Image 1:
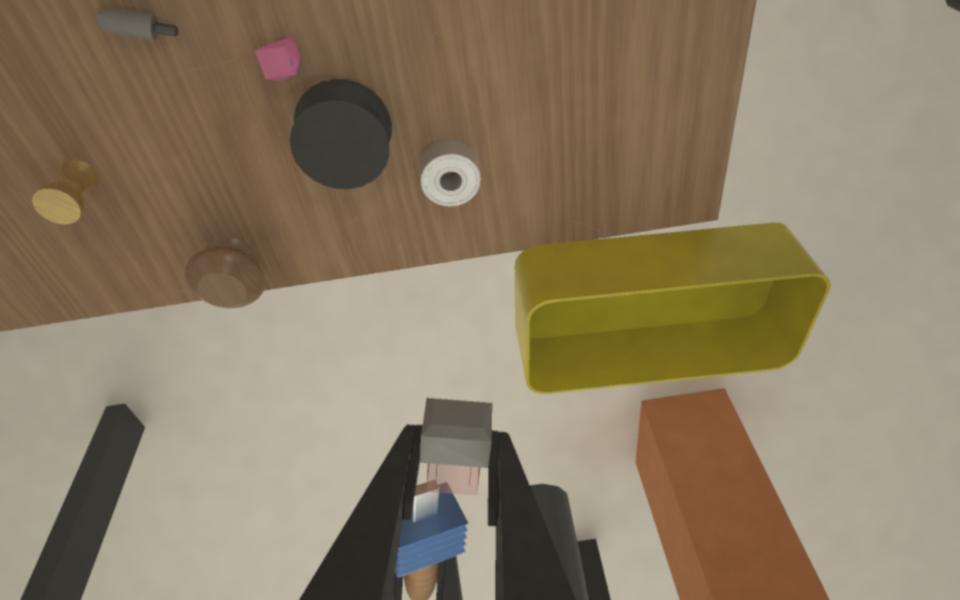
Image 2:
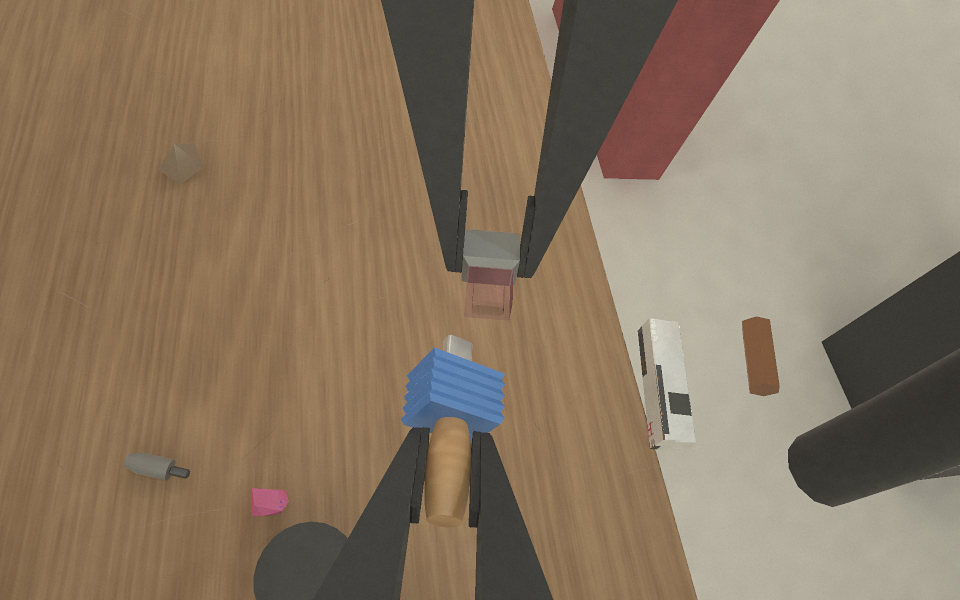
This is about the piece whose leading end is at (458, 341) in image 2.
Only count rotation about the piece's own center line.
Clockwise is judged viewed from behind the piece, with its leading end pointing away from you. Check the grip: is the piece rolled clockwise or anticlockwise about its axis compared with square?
Clockwise

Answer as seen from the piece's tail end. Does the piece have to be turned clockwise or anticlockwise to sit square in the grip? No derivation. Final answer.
Anticlockwise

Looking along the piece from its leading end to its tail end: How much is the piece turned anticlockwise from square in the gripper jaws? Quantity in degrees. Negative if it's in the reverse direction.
27
